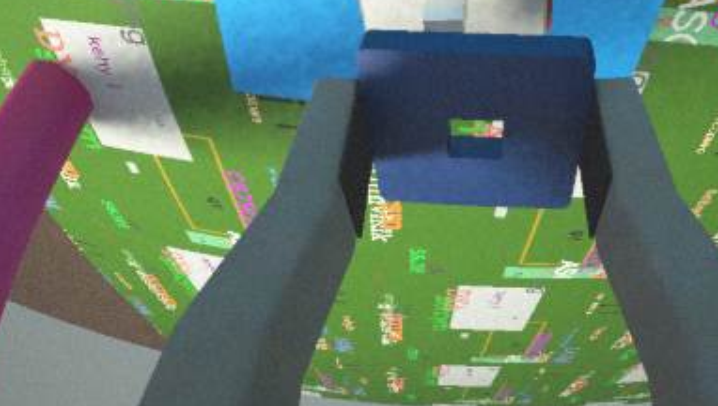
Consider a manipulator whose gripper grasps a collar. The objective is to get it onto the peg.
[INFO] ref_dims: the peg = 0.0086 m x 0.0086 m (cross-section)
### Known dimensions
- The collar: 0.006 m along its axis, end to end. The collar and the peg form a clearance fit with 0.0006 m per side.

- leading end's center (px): (476, 117)
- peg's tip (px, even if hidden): (444, 41)
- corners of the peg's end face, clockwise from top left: (431, 33), (454, 32), (456, 49), (434, 50)
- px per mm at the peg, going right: 4.7
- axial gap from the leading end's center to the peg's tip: 22.0 mm
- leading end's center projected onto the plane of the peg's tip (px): (476, 38)
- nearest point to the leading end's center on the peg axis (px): (438, 119)
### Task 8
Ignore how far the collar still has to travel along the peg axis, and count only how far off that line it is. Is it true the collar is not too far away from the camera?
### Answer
Yes
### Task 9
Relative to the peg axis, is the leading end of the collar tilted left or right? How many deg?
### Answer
right, 3°
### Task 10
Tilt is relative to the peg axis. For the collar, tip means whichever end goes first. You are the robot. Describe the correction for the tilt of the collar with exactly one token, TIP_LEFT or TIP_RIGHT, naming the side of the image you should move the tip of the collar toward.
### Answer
TIP_LEFT
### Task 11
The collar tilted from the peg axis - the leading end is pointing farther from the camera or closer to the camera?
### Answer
farther
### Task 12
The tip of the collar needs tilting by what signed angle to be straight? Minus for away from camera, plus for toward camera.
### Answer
+6°
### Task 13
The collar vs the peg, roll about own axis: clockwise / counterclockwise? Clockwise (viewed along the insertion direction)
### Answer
clockwise
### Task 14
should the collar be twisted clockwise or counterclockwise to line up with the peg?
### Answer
counterclockwise
